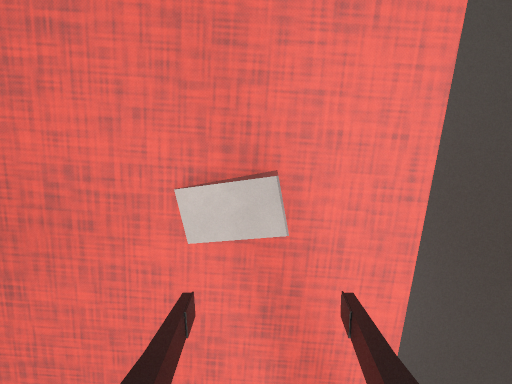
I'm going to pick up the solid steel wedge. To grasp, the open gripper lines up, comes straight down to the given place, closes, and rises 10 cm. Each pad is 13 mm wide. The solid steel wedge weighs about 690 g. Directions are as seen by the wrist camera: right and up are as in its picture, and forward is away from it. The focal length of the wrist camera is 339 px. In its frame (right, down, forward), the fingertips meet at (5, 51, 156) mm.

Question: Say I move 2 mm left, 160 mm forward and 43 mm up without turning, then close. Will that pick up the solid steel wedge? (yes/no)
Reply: no

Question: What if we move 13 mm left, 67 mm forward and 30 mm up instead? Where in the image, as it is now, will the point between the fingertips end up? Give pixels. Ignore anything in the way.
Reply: (244, 225)

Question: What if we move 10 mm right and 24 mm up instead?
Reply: (288, 251)
